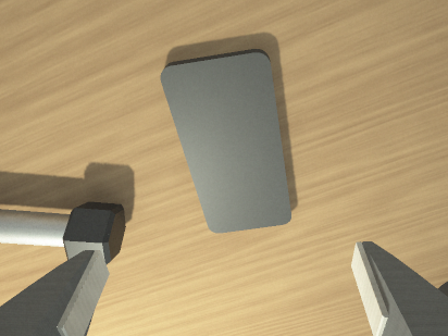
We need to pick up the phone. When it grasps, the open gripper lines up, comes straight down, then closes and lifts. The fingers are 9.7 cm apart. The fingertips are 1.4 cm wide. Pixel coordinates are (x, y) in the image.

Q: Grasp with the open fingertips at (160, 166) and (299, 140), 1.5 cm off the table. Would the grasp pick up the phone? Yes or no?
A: No
